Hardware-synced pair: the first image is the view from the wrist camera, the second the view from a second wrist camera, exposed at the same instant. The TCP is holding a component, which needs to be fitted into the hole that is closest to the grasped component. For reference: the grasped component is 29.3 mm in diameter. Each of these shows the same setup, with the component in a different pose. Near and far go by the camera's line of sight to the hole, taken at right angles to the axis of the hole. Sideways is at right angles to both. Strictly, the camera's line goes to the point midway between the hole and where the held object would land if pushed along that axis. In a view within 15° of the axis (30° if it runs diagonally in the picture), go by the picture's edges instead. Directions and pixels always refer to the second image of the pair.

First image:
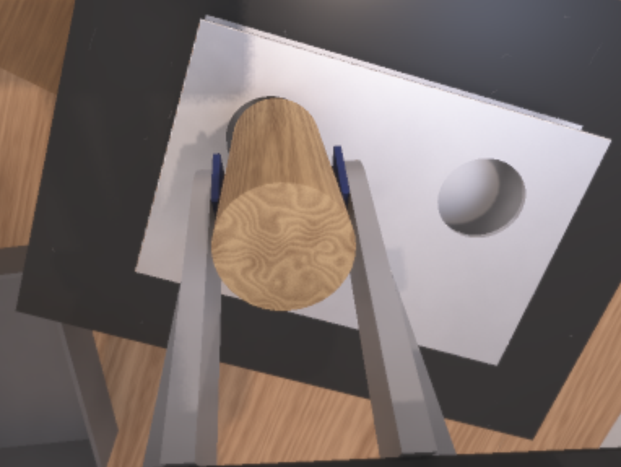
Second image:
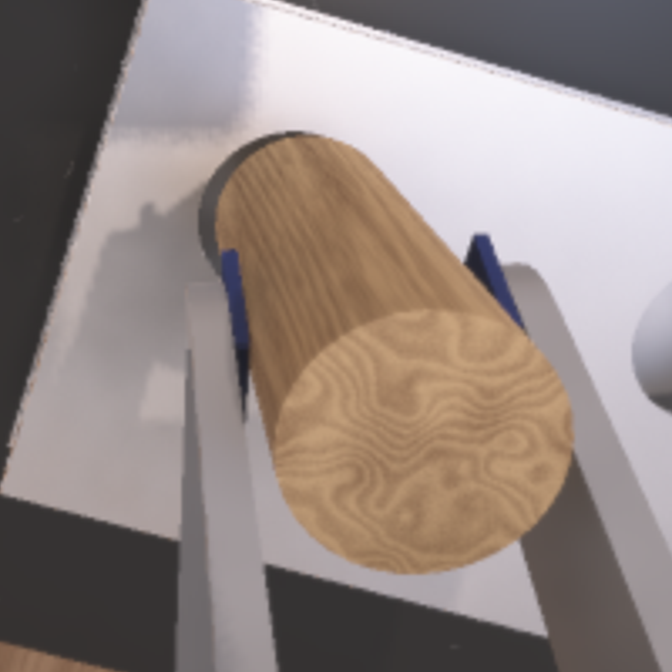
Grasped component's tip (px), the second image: (305, 222)
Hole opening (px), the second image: (290, 220)
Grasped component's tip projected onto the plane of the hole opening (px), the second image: (302, 216)
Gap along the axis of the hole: 3 mm

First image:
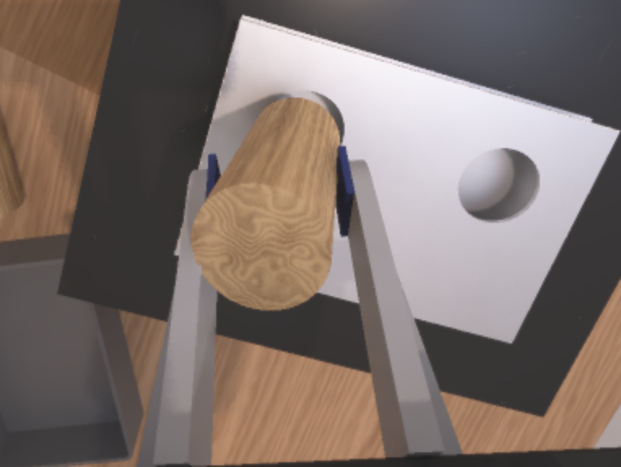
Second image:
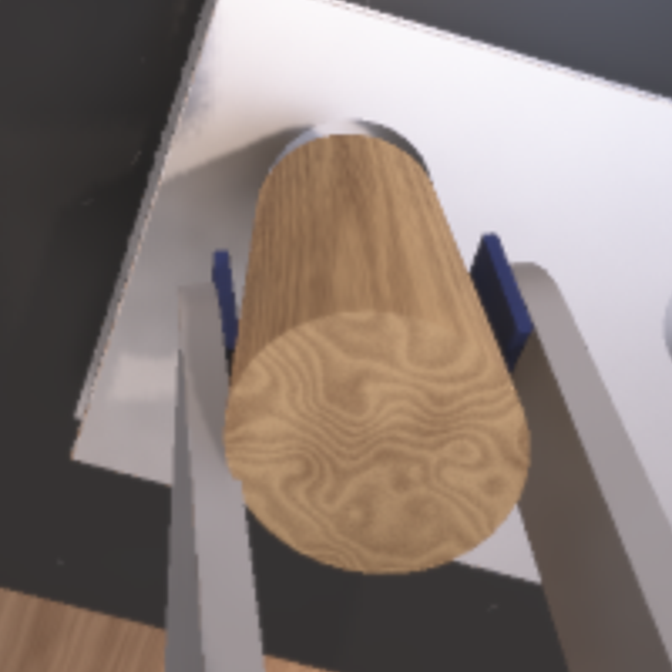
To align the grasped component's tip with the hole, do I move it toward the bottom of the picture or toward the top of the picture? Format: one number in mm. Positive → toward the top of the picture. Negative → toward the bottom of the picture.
-2
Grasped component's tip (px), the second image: (346, 220)
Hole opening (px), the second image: (347, 202)
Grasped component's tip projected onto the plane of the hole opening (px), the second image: (326, 190)
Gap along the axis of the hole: 16 mm

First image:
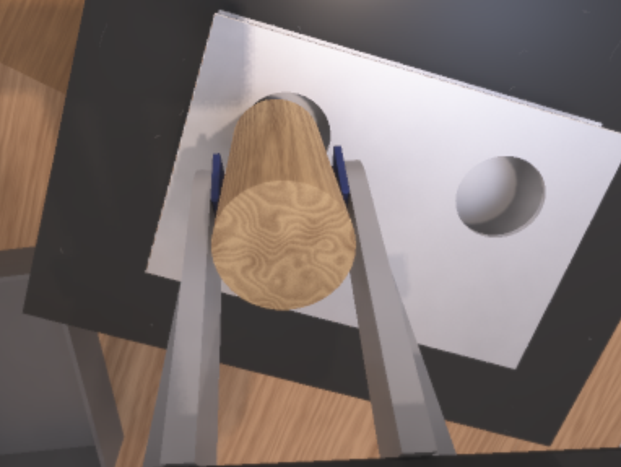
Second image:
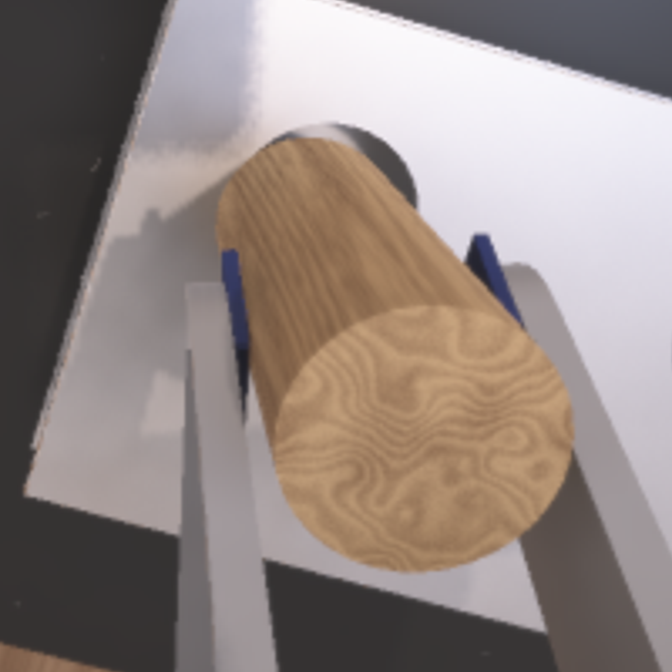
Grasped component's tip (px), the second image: (305, 224)
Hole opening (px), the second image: (323, 214)
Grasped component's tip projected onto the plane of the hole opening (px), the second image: (305, 223)
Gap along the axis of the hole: 0 mm

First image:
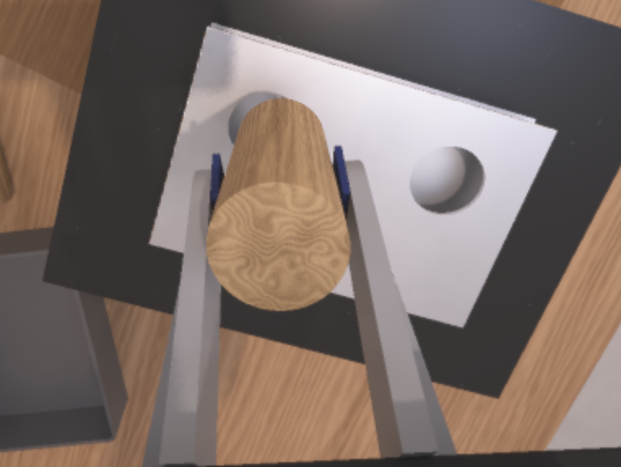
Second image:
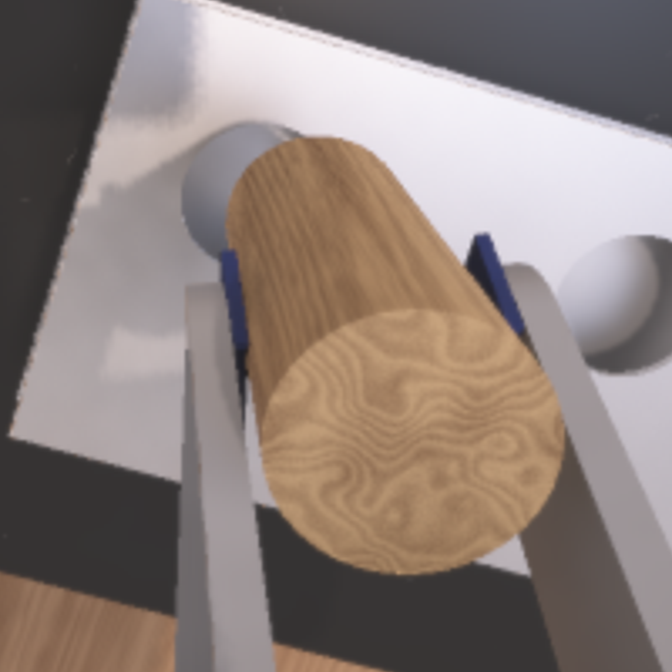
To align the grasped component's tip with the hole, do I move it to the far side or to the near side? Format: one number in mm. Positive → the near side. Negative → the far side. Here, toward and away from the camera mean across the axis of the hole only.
-3
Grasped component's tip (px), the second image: (315, 222)
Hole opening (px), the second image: (259, 200)
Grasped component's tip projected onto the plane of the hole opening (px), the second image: (286, 169)
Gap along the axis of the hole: 29 mm

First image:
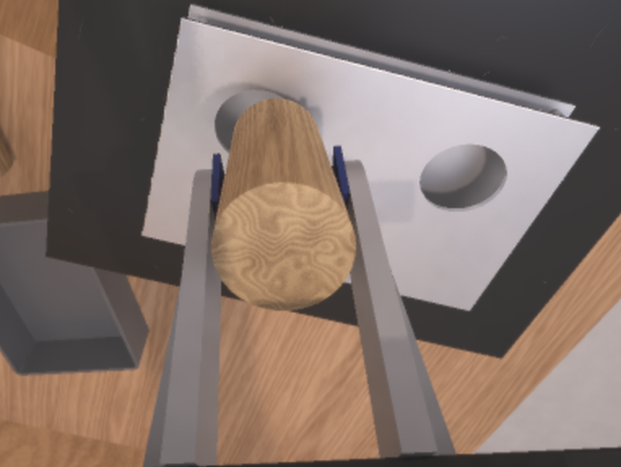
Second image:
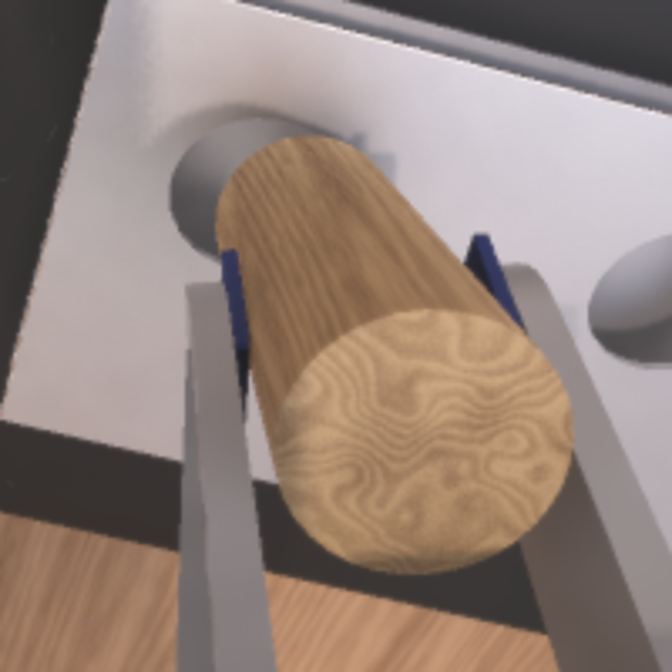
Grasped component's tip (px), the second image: (305, 222)
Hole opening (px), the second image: (258, 197)
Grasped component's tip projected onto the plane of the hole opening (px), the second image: (299, 193)
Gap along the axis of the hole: 9 mm
